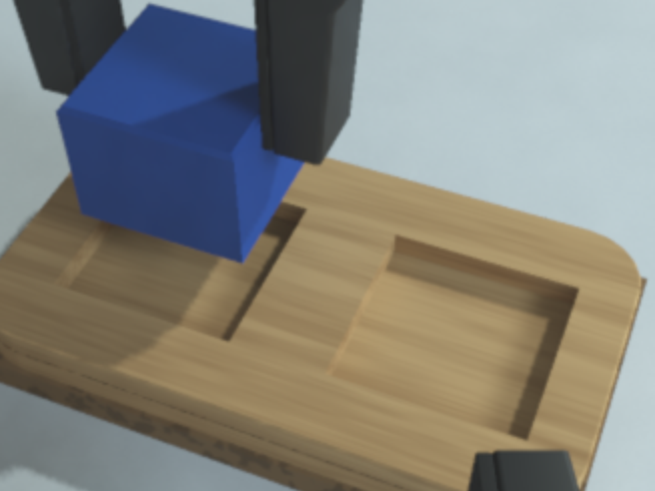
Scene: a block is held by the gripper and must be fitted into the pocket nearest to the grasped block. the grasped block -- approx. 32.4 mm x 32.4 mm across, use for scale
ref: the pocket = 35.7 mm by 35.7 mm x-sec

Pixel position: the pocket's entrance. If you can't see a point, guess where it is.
(184, 245)
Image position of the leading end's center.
(200, 183)
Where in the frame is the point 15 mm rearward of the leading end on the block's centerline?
(193, 120)
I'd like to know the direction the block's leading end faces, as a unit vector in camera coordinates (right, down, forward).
[0.01, 0.60, 0.80]
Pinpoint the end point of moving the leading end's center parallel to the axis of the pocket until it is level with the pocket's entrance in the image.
(204, 215)
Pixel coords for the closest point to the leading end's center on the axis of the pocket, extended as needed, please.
(179, 214)
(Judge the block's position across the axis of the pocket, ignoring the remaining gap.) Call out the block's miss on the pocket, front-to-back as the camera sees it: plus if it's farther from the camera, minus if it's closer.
+7.3 mm
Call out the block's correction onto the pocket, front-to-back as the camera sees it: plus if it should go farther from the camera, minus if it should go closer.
-7.3 mm
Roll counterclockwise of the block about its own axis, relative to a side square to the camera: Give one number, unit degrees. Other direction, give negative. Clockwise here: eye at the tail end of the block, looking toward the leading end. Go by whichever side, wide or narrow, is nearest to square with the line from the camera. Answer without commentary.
-31
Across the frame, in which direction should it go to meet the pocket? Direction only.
left
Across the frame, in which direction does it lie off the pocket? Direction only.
right
